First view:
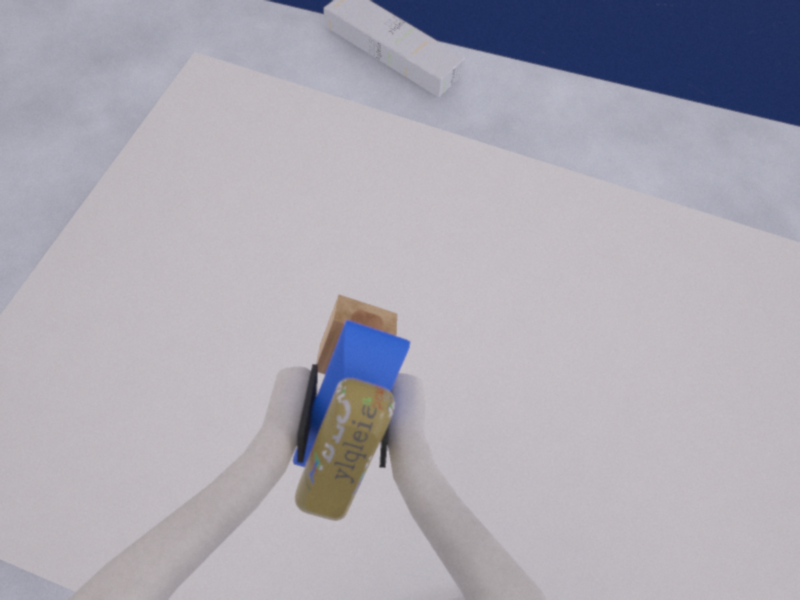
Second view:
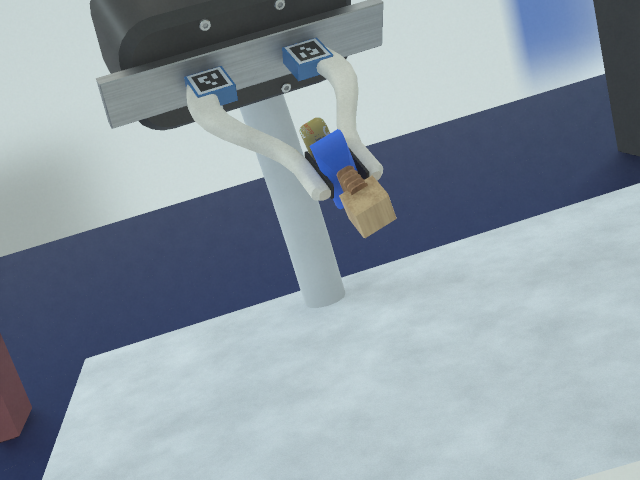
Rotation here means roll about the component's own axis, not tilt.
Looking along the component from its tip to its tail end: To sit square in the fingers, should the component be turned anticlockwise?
no
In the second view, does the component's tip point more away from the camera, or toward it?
toward
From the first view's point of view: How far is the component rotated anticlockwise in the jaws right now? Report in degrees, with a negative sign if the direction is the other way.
-16.4
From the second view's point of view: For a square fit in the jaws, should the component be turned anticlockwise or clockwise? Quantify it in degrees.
clockwise, 16.4°
